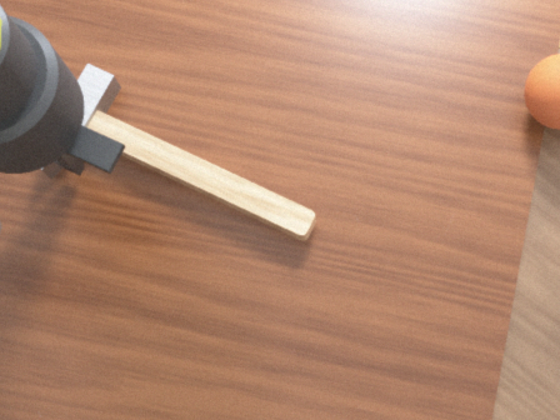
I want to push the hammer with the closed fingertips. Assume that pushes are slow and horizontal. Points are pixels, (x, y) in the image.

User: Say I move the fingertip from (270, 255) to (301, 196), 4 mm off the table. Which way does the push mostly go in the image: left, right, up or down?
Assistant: up

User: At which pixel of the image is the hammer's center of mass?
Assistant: (96, 122)

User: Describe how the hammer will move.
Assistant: It slides, and turns counterclockwise by about 10° (seen from above).
